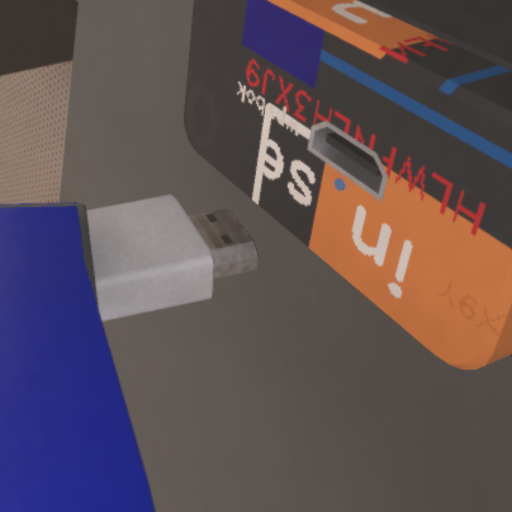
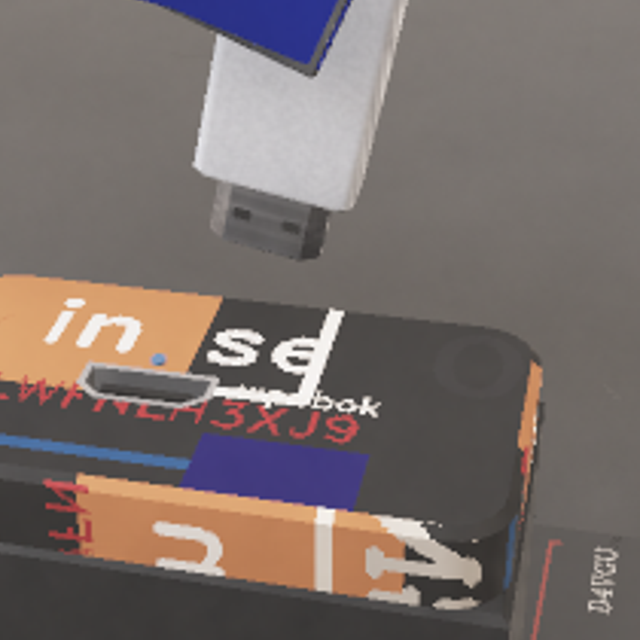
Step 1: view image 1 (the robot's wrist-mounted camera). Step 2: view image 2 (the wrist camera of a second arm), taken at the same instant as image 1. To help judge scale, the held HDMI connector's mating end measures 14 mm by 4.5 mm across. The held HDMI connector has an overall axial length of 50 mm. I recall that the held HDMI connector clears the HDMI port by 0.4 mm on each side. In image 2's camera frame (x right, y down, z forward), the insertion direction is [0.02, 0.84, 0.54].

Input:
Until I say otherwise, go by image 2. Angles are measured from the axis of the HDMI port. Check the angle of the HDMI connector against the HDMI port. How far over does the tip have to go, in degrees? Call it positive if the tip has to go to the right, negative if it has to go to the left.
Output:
+11°
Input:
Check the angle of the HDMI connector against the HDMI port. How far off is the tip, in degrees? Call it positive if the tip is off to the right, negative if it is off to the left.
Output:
-11°
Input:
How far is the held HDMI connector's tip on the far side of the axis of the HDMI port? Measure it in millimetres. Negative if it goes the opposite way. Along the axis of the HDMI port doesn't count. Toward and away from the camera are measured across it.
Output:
+16
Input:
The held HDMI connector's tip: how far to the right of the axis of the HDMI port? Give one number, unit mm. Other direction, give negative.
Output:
+15
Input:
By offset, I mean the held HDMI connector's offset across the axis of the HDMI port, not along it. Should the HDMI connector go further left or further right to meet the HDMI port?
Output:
left
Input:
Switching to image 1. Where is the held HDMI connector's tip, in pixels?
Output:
(241,233)
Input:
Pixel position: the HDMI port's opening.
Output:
(346,155)
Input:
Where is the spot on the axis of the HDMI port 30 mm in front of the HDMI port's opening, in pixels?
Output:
(183,203)
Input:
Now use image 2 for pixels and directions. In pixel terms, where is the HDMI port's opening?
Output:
(145,386)
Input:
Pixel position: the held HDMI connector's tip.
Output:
(264,242)
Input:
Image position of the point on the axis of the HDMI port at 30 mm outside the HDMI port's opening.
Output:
(129,158)
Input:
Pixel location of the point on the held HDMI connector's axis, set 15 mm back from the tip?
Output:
(287,134)
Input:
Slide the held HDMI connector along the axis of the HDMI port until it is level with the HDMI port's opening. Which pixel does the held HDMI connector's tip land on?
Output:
(265,310)
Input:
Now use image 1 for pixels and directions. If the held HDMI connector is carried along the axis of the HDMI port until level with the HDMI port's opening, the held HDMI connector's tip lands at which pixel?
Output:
(287,219)
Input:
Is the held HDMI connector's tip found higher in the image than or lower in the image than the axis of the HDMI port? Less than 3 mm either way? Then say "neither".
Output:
Lower
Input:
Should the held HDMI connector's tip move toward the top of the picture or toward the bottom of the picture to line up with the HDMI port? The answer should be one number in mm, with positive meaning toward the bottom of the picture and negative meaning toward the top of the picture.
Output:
-7
